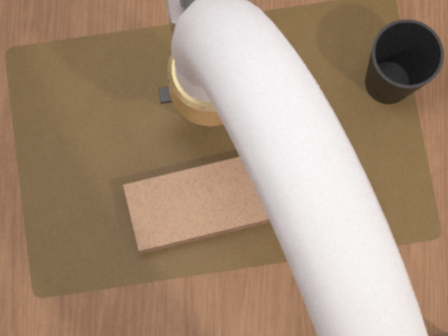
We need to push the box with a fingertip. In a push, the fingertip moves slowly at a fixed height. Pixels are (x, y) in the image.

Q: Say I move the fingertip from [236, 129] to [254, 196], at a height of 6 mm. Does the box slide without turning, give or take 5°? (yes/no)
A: no
